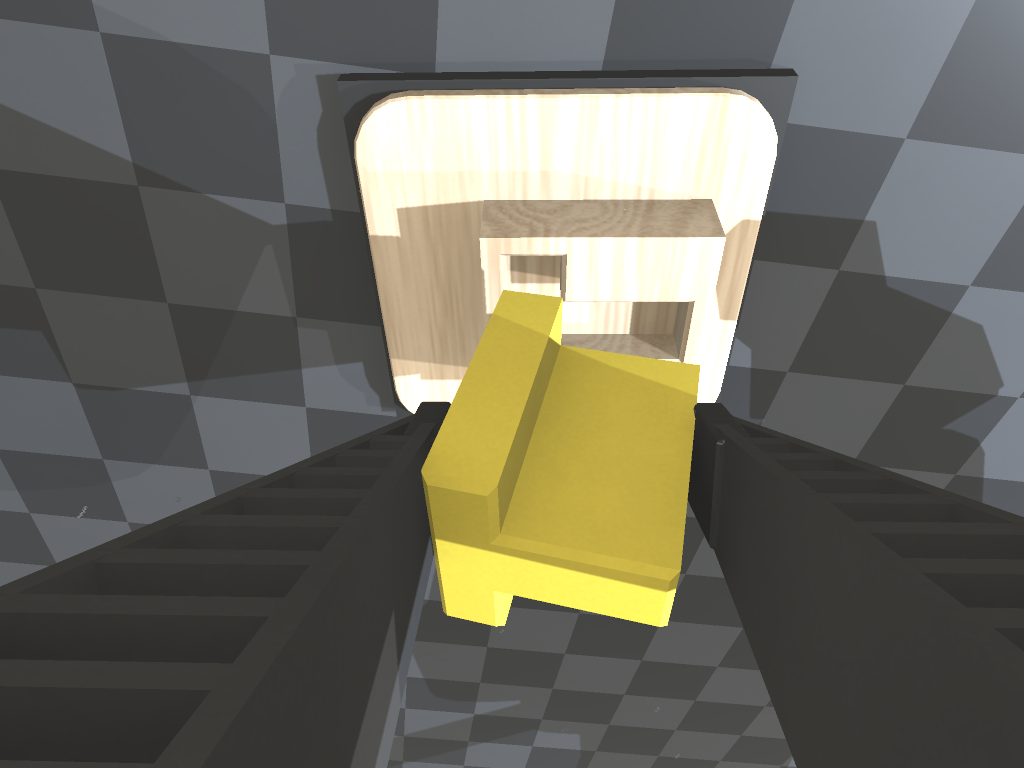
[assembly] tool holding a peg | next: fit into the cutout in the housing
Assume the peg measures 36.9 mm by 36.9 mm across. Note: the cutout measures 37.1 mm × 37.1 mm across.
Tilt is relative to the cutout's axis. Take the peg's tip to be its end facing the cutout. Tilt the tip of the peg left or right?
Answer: Left
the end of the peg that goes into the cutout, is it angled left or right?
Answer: right
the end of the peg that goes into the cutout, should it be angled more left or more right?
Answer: left
